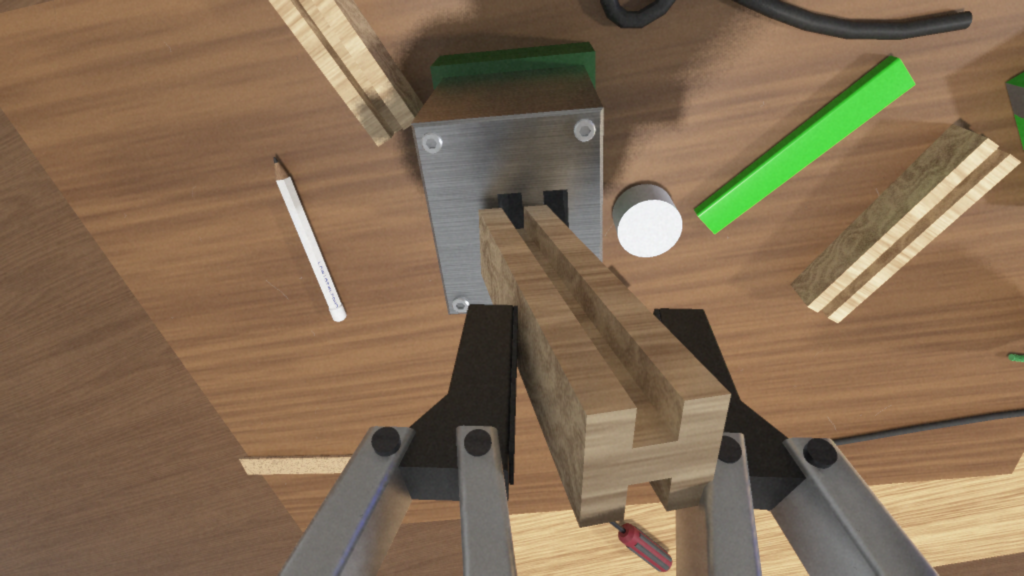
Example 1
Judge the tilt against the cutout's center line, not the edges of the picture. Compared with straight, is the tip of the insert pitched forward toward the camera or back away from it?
The tip is pitched back away from the camera.

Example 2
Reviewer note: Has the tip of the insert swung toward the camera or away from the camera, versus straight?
The tip has swung 9° away from the camera.

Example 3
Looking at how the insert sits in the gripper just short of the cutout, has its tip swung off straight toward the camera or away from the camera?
Its tip has swung 9° away from the camera.

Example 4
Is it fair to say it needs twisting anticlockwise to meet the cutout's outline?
Yes

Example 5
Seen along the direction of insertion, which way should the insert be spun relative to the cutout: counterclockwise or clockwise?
It should be spun counterclockwise.

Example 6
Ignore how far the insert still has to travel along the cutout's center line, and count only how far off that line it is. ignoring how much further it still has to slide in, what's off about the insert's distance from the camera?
it's too far

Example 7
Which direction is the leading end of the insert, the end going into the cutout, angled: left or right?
left

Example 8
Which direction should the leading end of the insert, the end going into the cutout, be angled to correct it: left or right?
right

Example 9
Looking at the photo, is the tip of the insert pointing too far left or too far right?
It's pointing too far left.

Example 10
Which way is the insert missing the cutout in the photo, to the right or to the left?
It's missing it to the left.

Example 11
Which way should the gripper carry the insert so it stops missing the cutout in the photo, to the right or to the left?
It should carry it to the right.
